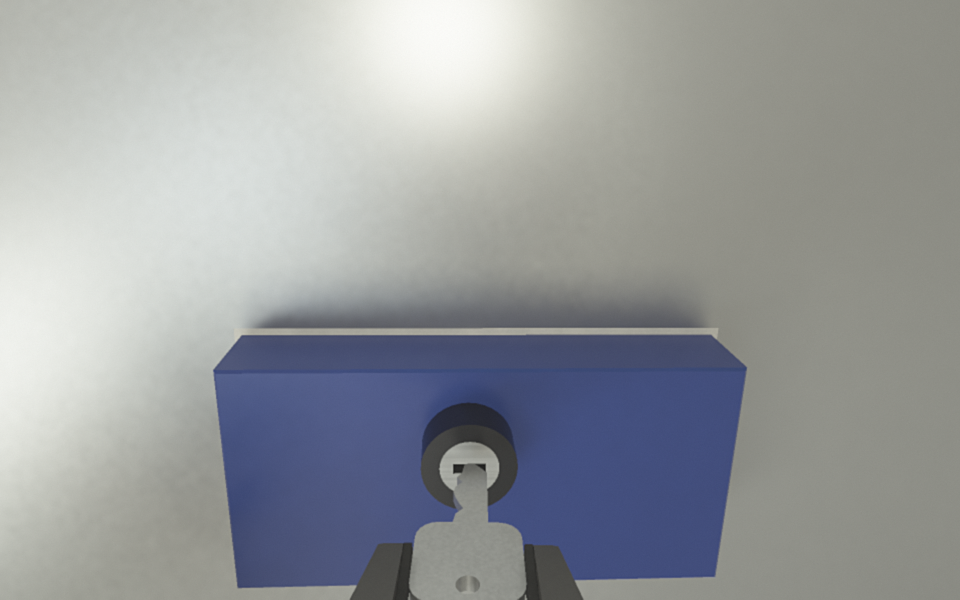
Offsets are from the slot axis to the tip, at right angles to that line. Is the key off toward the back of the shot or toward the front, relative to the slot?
Toward the front

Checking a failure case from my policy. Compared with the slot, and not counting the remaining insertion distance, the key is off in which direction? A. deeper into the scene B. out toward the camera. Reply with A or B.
B

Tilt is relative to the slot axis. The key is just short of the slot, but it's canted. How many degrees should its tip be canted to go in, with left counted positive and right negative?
+3°

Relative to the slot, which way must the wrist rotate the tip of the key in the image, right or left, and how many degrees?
Left, 3 degrees

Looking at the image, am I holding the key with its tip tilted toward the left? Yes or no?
No

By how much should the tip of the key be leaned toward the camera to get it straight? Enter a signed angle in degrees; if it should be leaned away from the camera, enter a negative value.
-3°

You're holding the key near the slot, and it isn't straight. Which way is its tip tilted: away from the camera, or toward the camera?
toward
